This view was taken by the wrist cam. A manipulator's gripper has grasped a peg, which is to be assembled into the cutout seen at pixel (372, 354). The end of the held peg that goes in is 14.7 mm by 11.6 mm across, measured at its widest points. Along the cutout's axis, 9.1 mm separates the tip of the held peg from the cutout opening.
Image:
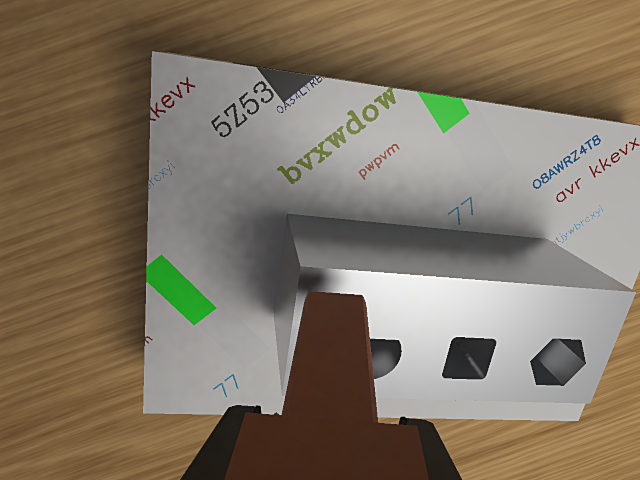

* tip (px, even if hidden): [335, 307]
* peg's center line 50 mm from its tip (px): [327, 469]
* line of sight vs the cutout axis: 37°
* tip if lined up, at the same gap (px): [381, 375]
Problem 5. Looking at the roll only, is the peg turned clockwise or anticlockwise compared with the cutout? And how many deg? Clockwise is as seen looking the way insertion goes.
anticlockwise, 5°
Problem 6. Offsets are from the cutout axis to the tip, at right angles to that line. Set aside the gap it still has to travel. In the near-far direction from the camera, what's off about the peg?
It's too near the camera.
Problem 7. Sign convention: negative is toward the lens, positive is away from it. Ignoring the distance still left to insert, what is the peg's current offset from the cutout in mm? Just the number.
-23
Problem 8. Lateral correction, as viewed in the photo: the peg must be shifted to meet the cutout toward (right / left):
Right
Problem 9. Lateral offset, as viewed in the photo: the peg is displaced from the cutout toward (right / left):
Left
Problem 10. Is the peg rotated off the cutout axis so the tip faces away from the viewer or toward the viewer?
away
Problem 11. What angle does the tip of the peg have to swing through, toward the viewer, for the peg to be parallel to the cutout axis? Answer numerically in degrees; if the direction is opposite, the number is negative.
8
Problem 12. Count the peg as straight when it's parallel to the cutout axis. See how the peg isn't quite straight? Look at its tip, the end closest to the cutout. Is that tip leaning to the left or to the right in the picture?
Right
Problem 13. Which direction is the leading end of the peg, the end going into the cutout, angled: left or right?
right
